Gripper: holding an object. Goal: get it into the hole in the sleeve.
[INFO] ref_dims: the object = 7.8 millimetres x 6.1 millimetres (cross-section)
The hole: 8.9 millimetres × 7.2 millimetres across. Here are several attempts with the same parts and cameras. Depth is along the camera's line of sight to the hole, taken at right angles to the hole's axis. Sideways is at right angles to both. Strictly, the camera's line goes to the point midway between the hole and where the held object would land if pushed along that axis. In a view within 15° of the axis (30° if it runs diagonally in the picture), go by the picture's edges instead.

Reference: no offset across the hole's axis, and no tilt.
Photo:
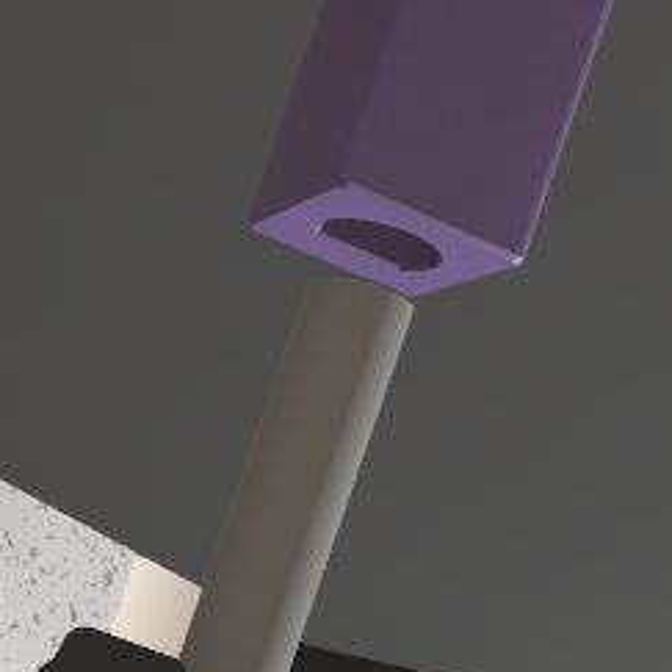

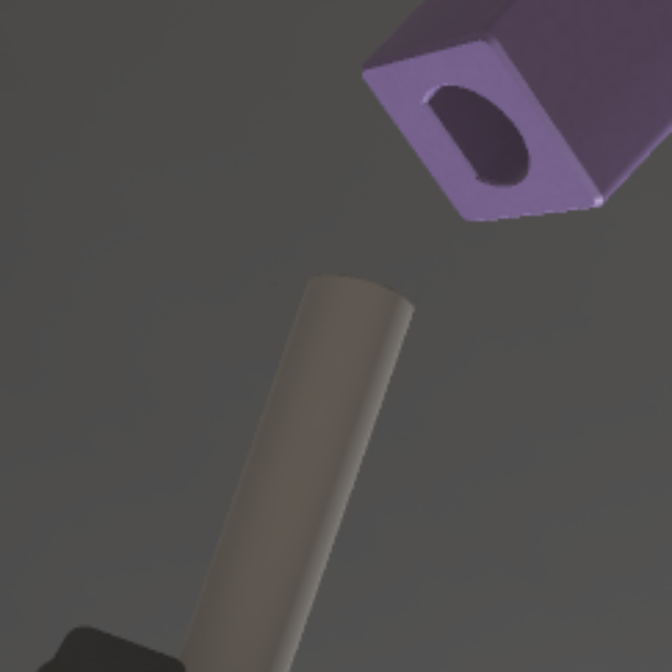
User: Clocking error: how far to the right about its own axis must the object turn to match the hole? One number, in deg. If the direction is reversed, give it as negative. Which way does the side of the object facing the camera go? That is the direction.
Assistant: -1
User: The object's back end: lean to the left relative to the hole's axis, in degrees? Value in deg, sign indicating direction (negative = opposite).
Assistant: -24
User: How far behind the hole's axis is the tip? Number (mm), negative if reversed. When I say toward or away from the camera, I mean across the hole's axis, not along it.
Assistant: 3.4
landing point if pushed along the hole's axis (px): (475, 172)
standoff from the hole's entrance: 12.7 mm

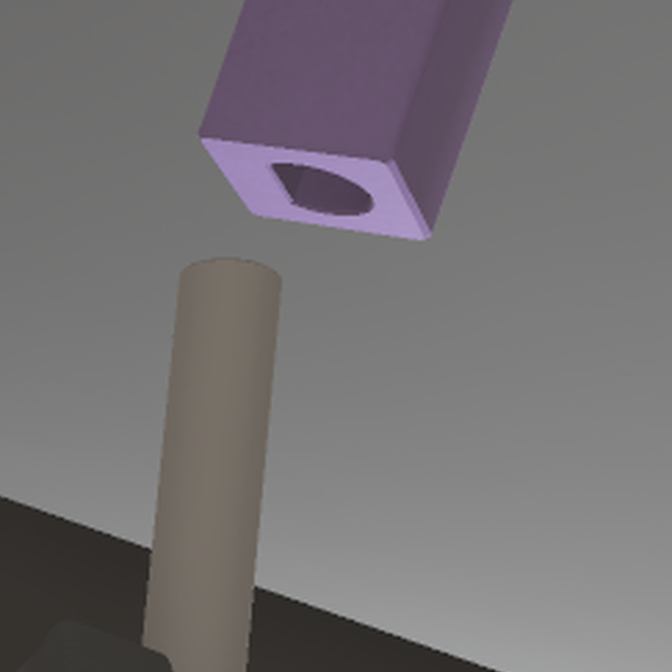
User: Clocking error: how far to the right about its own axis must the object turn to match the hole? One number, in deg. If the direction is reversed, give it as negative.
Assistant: 19
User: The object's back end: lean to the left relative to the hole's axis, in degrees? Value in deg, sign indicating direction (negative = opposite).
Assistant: -13
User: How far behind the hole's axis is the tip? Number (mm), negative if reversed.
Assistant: -3.3
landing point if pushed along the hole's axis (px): (270, 161)
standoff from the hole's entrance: 9.3 mm

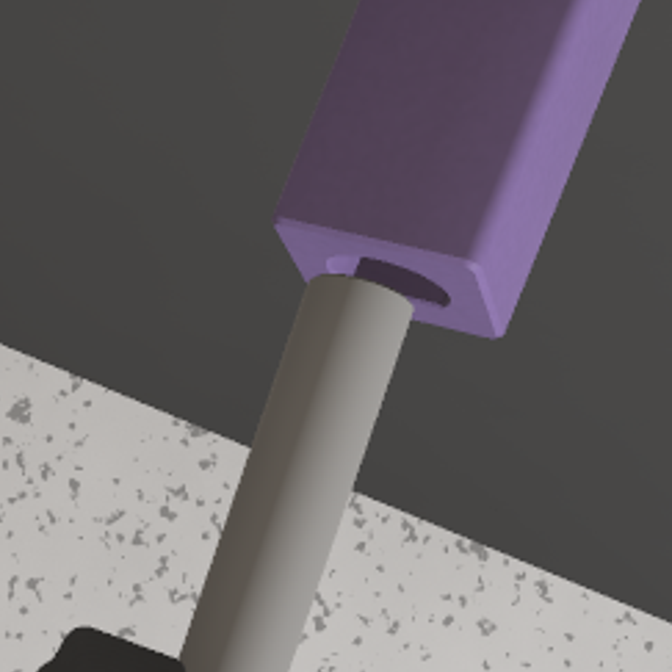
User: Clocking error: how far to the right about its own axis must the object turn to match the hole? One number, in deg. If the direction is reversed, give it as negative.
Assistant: -19
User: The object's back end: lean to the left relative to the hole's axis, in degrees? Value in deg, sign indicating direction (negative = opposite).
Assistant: -3
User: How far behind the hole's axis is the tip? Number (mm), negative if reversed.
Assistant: -0.6
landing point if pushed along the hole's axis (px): (369, 274)
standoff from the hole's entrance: 1.5 mm

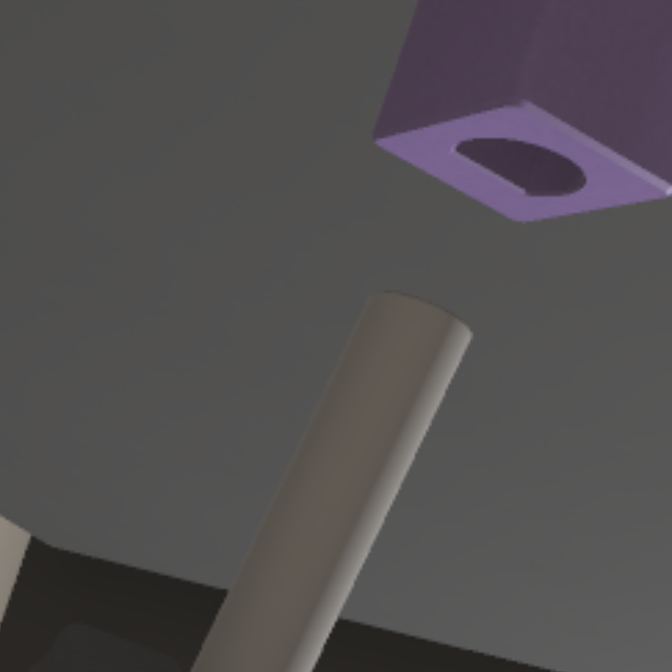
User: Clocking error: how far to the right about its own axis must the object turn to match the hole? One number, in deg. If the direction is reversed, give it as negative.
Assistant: -2
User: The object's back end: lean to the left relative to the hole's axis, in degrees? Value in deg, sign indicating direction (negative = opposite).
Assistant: 6
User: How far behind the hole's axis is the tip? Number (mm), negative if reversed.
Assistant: 4.0
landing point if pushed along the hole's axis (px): (468, 178)
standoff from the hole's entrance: 10.4 mm

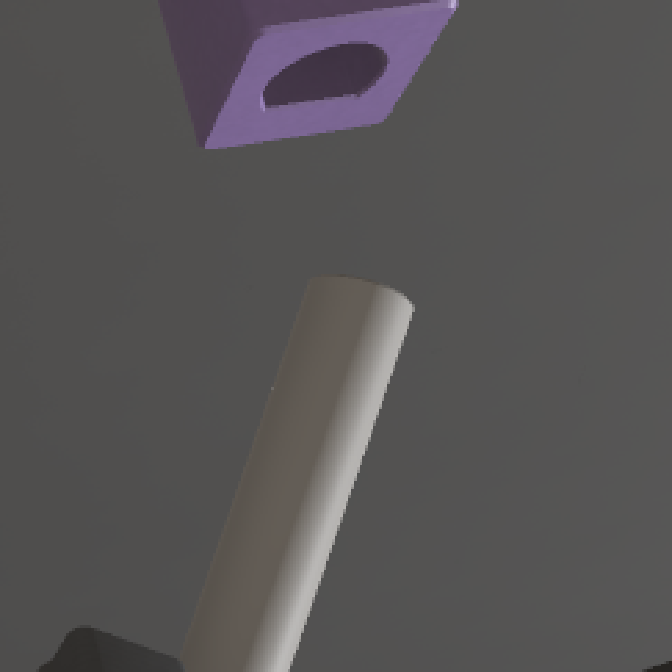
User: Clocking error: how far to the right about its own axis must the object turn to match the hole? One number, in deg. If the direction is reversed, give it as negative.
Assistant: -30
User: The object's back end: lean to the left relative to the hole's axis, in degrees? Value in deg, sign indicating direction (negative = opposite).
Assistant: 33
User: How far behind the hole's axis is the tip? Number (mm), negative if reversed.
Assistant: 3.2
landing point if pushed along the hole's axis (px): (306, 110)
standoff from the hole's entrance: 15.3 mm
